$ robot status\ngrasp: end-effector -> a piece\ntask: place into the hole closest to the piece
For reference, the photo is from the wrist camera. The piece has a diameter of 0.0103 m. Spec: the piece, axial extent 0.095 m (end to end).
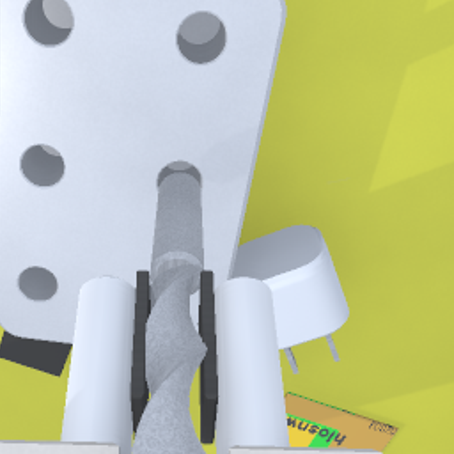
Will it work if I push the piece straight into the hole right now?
Yes. It's lined up and straight, so push it straight in.
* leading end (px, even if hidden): (179, 190)
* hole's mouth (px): (179, 183)
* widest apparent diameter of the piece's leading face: 34 px
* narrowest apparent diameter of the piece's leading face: 31 px
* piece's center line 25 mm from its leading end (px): (178, 236)
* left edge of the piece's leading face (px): (162, 191)
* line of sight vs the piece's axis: 22°
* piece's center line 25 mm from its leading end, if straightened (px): (180, 236)
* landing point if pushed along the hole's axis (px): (179, 182)
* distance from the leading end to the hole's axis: 0.2 mm
